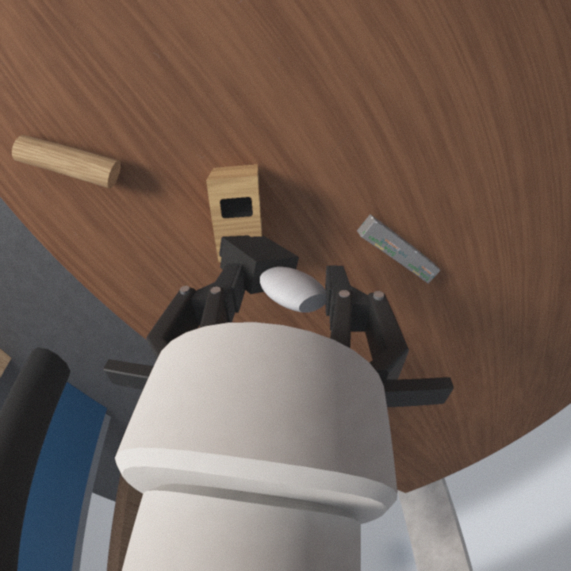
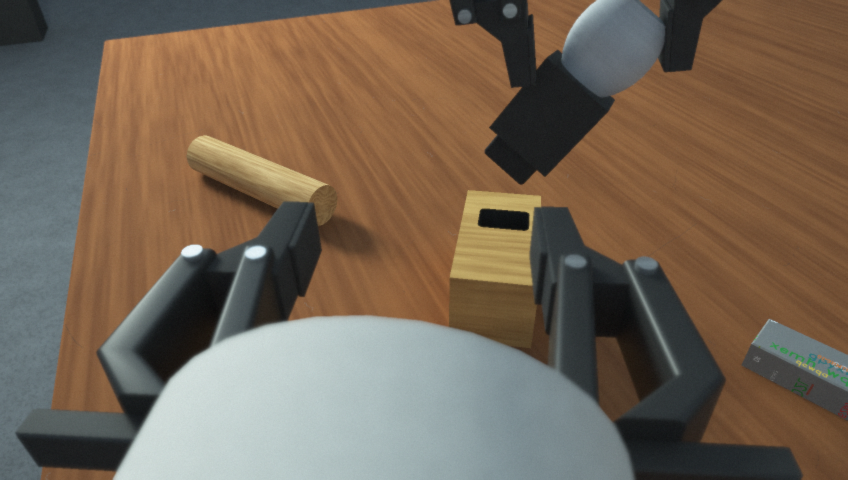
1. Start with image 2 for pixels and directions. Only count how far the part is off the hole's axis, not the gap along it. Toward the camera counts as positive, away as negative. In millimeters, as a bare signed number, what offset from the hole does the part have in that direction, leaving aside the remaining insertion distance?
11.7

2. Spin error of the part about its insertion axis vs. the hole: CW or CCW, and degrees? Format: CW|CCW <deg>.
CW 17

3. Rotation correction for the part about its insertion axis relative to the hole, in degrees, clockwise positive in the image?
-17

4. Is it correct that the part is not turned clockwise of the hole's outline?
No

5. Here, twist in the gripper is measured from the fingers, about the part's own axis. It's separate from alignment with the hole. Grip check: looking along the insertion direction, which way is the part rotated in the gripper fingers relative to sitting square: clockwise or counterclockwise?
Clockwise

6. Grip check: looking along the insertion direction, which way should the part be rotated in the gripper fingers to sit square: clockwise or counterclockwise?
Counterclockwise

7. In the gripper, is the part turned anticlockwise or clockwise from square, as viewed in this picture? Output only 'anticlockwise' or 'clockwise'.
clockwise

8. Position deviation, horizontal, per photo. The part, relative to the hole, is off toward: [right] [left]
Left

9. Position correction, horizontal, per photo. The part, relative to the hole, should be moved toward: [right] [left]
Right

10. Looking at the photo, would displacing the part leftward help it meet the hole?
No

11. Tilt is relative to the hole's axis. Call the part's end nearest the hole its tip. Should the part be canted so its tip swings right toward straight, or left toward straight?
Right
